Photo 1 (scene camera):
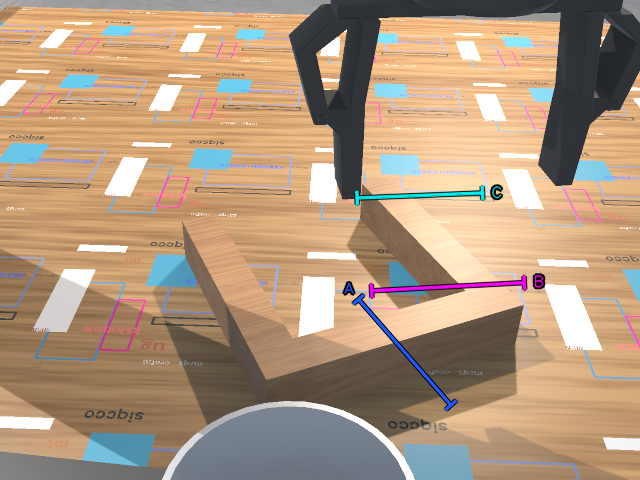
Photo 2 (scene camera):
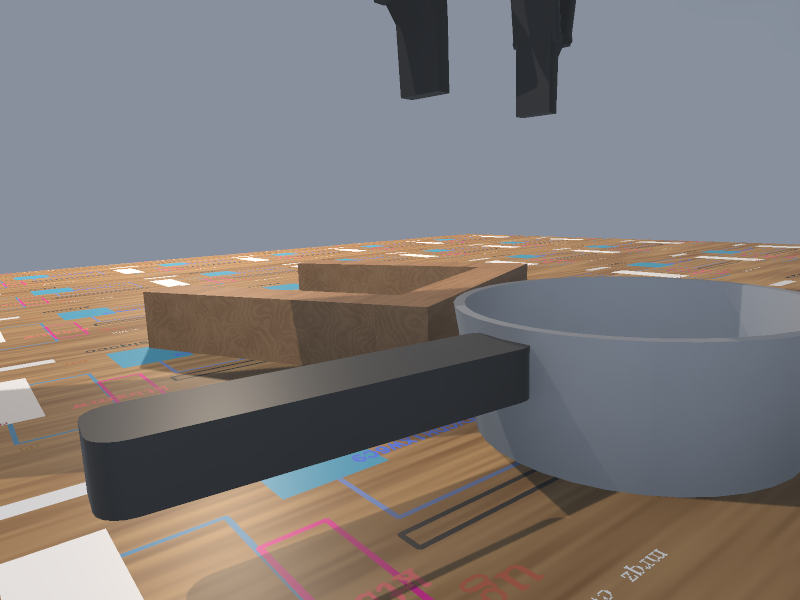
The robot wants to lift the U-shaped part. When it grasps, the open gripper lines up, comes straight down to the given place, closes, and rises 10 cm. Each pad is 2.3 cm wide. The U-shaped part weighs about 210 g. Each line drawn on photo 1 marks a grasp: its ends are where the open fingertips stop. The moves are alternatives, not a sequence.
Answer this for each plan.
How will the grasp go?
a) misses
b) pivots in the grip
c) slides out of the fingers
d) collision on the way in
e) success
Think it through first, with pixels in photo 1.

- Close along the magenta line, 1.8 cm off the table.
Open fingertips: (371, 290) and (524, 282)
Way in: clear.
The fingers overlap it by 1.3 cm from their tips.
Width at the pads: 3.1 cm
Once gripped, the pads press on it head-on.
Weight: about 210 g
Center of mass: (351, 294), 7.4 cm horizontally from the middle of where it's gripped
The pads can hold that.
Answer: e

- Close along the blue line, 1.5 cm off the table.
Open fingertips: (358, 299) and (450, 405)
Way in: clear.
The fingers overlap it by 1.6 cm from their tips.
Width at the pads: 2.5 cm
Once gripped, the pads press on it head-on.
Weight: about 210 g
Center of mass: (351, 294), 5.5 cm horizontally from the middle of where it's gripped
The pads can hold that.
Answer: e
